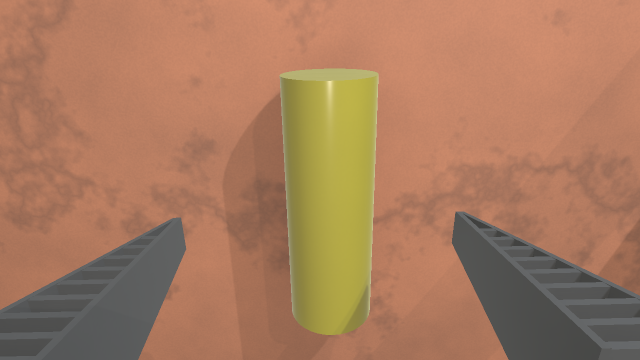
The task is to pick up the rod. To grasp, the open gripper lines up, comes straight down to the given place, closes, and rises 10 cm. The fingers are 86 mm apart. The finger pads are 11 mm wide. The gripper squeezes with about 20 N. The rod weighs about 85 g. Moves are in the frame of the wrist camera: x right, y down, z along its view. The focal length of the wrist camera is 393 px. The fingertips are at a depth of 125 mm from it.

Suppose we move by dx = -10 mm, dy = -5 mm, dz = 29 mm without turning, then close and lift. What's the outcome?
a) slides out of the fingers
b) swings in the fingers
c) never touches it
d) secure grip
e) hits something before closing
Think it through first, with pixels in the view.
Open fingertips: (183, 211) and (402, 206)
Their height above the table: 20 mm
Way in: clear.
The fingers overlap it by 15 mm from their tips.
Width at the pads: 33 mm
Once gripped, the pads press on it about 10° from head-on.
Weight: about 85 g
Center of mass: (329, 204), 0 mm horizontally from the middle of where it's gripped
The pads can hold that.
Answer: d

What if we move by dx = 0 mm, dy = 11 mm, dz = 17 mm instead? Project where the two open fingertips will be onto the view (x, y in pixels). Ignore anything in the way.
(200, 257) and (437, 251)
